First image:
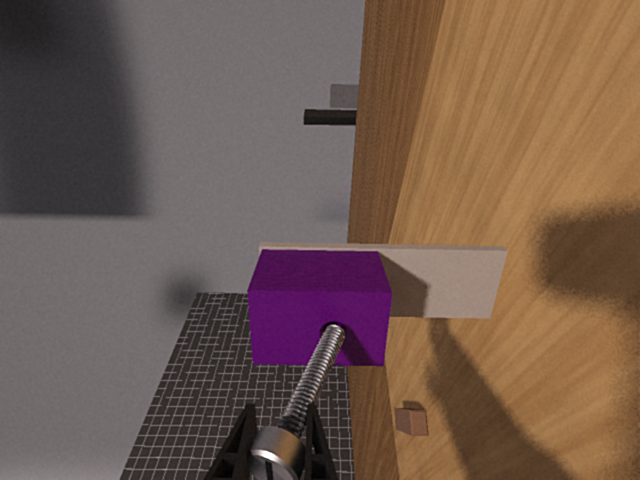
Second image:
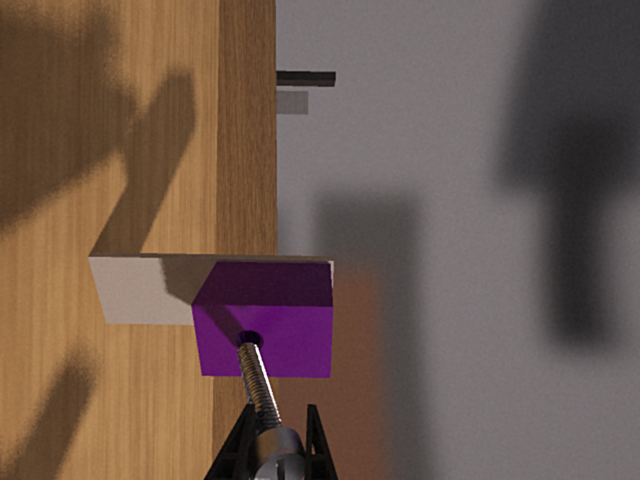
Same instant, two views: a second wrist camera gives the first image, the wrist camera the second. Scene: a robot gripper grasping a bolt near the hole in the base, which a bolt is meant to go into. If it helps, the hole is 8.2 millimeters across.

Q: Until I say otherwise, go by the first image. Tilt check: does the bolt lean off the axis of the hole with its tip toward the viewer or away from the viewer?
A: toward
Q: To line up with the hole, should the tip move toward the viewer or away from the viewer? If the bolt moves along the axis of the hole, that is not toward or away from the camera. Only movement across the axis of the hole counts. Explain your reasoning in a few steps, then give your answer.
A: The first image: tip at (335, 332), hole at (333, 332)
The second image: tip at (247, 350), hole at (249, 341)
Let g be the gap along the axis, d the offset away from the first image's camera, and s the offset to the right in the first image
s ≈ 0.9 mm
In the first image it looks -0.1 mm out along the axis: 0.63 g + 0.78 d = -0.1
In the second image it looks 3.8 mm out along the axis: 0.65 g - 0.71 d + 0.26 s = 3.8
Solving: g = 2.8 mm, d = -2.4 mm
=> away
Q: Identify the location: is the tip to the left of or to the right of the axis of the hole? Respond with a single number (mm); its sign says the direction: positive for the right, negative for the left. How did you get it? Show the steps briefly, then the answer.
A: Tip at (335, 332), hole at (333, 332)
Gap along the axis ≈ 2.8 mm
Pushed straight in, it lands at (335, 327)
Its miss has a component of 2.3 px to the right
Scale that way ≈ 2.58 px/mm
Offset = 2.3 / 2.58 = 0.9 mm
=> 0.9
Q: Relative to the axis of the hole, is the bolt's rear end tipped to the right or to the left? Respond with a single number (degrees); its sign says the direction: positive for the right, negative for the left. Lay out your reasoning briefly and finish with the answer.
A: Tip at (335, 332)
50 mm back along its center line: (276, 459)
If it were straight, that would be at (343, 462)
The difference has a component of 68.7 px to the left
At about 3.91 px/mm, that's 68.7 / 3.91 = 17.6 mm
Its rear end leans asin(17.6 / 50) = 21° that way, so its tip points to the right
=> -21
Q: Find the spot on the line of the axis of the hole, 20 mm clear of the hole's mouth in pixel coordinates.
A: (335, 371)
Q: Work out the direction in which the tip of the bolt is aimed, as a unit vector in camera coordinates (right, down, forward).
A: [0.35, -0.45, 0.82]
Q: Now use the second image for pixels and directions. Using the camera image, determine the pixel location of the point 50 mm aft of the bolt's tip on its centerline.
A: (277, 462)
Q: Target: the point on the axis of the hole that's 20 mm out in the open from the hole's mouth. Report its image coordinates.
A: (238, 379)
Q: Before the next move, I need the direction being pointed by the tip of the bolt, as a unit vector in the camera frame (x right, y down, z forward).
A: [-0.35, -0.30, 0.89]
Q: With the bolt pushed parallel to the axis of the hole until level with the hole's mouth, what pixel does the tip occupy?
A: (248, 345)
